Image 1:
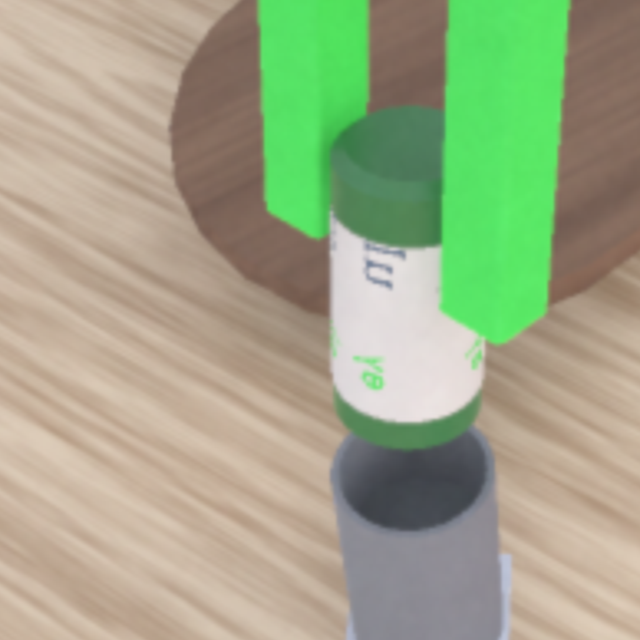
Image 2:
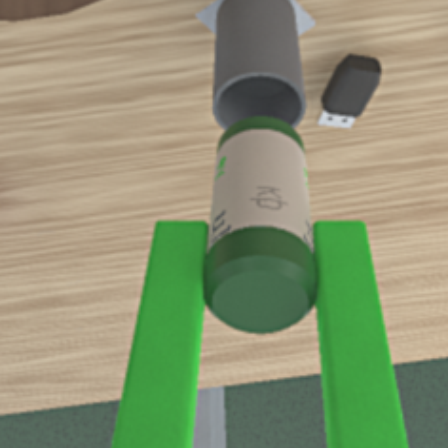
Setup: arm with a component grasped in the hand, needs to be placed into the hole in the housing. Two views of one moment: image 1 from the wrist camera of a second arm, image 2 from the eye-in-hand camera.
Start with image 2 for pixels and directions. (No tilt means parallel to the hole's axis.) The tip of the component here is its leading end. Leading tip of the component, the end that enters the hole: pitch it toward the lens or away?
Toward the lens

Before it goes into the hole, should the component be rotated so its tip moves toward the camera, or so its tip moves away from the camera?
It should be rotated so its tip moves toward the camera.
